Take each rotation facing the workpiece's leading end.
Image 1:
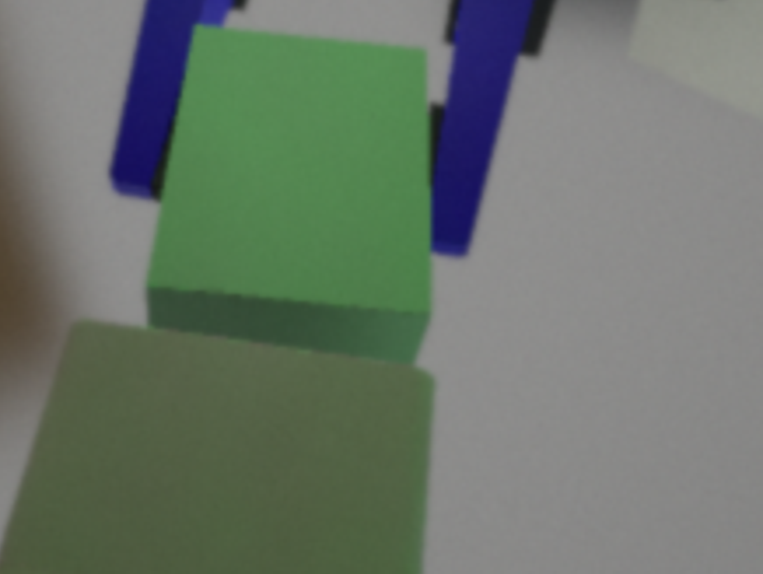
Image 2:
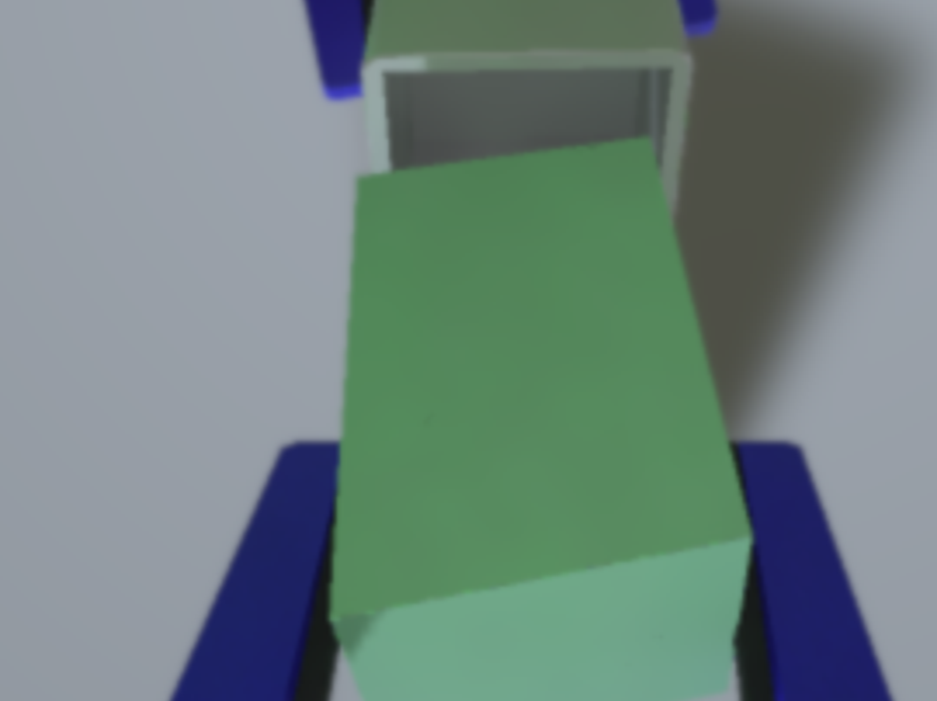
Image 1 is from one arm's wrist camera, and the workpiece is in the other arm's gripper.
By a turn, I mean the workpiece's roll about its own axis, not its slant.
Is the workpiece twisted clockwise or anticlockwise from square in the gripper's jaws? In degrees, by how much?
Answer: 3.6° clockwise
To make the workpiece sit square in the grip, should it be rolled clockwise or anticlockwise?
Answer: anticlockwise
